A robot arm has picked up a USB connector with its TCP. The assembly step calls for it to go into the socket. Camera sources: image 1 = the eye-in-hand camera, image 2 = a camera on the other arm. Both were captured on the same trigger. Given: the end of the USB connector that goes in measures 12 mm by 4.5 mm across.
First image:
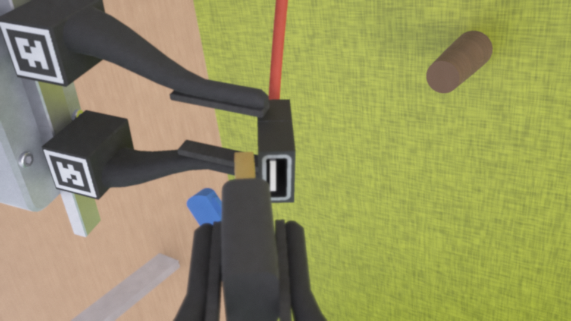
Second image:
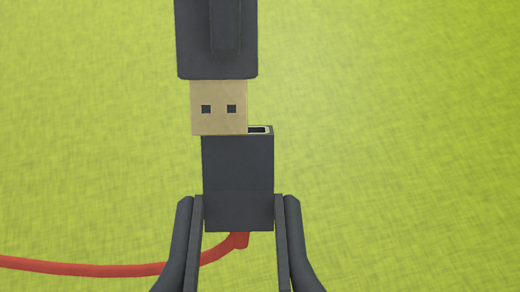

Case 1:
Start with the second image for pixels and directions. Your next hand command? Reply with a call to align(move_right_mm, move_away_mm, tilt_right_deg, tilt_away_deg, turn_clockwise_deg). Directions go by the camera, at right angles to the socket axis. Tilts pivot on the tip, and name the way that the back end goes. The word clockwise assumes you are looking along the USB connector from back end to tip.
align(4.0, 7.5, 0, -3, 0)
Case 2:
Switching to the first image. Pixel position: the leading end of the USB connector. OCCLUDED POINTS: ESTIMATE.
(244, 171)
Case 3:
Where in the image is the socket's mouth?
(276, 178)
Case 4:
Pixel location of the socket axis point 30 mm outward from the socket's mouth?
(282, 273)
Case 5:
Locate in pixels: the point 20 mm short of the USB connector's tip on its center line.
(248, 231)
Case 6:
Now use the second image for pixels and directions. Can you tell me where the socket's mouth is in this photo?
(237, 130)
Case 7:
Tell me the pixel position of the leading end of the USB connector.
(220, 133)
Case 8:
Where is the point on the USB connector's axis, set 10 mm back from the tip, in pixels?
(218, 86)
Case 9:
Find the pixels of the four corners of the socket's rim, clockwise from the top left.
(211, 127), (264, 127), (265, 132), (209, 133)
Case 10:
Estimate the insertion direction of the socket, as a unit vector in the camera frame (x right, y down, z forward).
[0.00, 0.96, 0.29]
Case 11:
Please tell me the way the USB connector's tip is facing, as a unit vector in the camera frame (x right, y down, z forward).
[0.01, 0.97, 0.25]
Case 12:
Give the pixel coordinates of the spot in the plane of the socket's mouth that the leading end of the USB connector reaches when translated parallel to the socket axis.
(220, 139)
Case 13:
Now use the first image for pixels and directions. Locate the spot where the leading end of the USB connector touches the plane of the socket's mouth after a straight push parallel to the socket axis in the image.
(244, 167)
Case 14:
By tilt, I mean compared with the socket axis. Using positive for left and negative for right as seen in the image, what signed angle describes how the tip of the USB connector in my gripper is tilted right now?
2.5°
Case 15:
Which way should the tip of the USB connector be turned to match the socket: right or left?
Right
